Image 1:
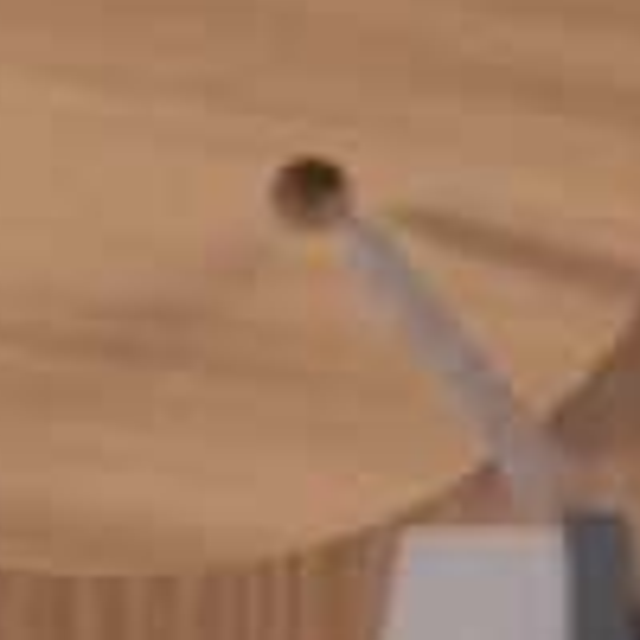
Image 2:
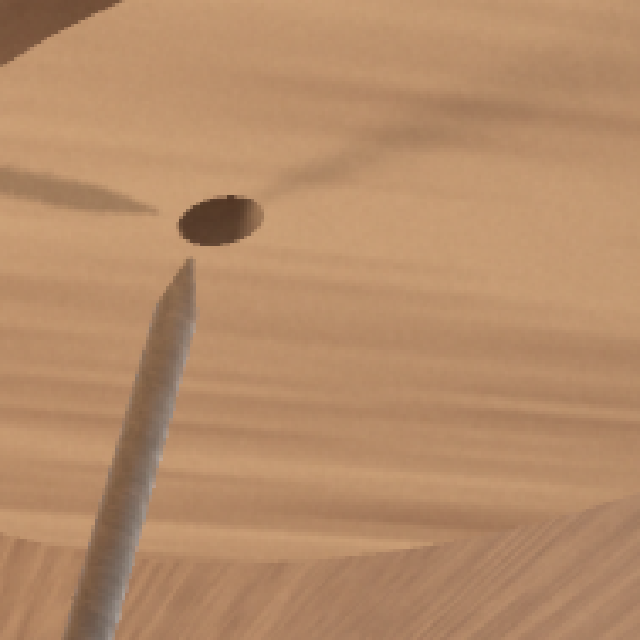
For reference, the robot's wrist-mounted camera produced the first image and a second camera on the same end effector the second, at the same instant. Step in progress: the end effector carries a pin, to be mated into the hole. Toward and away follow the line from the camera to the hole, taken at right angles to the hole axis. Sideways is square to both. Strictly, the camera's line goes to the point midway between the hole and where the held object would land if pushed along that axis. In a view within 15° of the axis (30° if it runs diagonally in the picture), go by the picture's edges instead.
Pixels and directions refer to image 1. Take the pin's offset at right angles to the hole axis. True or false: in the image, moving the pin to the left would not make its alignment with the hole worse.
True

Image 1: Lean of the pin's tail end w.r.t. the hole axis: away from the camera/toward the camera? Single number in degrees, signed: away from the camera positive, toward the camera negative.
-14

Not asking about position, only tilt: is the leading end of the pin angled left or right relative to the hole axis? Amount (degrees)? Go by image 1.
left, 20°

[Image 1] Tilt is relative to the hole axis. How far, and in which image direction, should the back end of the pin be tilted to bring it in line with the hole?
20° to the left

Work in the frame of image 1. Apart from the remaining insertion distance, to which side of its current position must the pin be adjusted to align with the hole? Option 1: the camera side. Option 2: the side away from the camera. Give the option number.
2

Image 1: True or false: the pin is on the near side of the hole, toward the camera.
True
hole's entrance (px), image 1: (311, 196)
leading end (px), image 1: (345, 214)
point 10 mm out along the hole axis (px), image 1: (289, 302)
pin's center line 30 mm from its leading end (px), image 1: (556, 493)
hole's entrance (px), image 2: (220, 221)
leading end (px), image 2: (190, 258)
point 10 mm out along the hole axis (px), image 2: (261, 368)
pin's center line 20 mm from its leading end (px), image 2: (102, 586)
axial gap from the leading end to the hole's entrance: 2.4 mm
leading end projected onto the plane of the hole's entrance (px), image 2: (182, 225)
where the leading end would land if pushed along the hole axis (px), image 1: (349, 191)

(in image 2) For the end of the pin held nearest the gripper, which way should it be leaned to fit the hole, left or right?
right

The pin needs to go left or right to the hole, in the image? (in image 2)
Right

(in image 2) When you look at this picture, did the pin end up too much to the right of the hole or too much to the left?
left
